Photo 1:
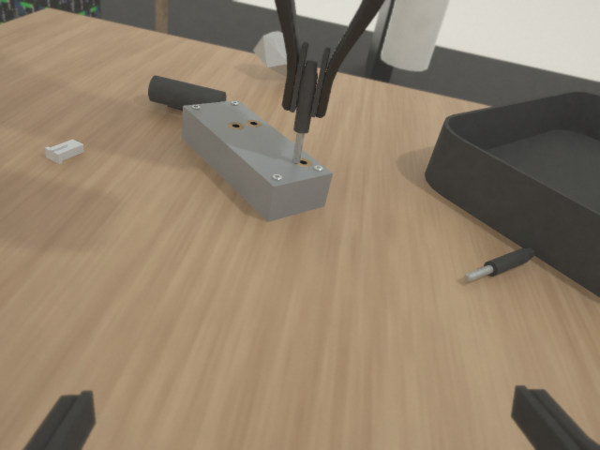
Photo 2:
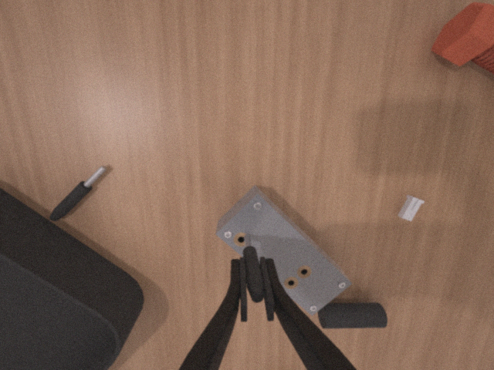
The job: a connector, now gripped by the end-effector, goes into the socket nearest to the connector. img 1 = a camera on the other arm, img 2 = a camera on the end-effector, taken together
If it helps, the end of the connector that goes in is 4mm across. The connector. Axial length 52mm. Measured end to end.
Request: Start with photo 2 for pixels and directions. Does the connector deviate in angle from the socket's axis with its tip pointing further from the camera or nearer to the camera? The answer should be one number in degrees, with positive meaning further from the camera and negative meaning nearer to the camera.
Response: 0

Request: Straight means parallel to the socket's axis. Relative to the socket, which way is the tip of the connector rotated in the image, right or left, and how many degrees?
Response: Left, 2 degrees

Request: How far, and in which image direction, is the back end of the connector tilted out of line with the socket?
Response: 2° to the right

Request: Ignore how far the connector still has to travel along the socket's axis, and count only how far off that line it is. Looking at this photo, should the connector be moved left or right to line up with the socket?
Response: It should be moved left.

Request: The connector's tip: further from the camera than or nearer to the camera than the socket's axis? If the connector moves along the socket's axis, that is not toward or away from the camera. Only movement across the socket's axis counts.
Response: nearer
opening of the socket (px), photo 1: (303, 162)
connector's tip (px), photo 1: (296, 162)
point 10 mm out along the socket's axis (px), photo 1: (306, 145)
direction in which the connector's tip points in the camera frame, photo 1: [-0.14, 0.81, 0.57]
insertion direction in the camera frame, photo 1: [-0.18, 0.80, 0.57]
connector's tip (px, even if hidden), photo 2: (246, 236)
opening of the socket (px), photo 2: (241, 239)
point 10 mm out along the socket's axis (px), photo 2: (241, 247)
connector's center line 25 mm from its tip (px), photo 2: (250, 259)
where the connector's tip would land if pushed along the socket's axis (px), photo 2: (246, 236)
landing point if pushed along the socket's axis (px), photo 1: (295, 162)

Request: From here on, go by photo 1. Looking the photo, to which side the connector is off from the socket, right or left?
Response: Left

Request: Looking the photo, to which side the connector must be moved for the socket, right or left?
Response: Right
